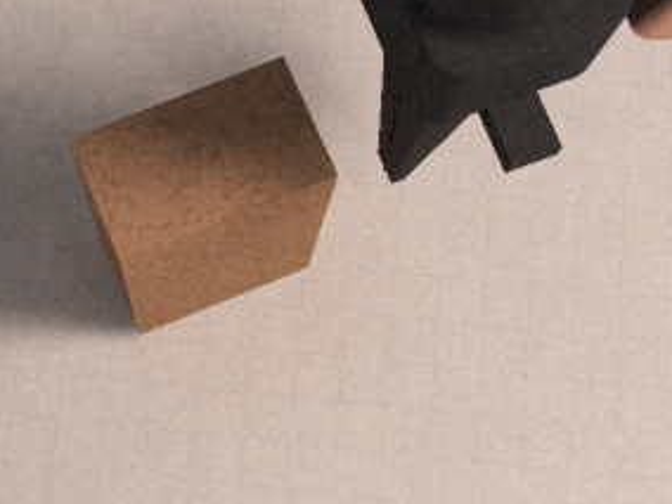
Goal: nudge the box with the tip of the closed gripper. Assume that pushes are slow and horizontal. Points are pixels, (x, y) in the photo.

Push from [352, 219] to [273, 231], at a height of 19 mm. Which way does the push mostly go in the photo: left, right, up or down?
left

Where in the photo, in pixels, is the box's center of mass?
[203, 211]

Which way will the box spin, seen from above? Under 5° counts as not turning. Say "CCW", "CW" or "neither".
neither
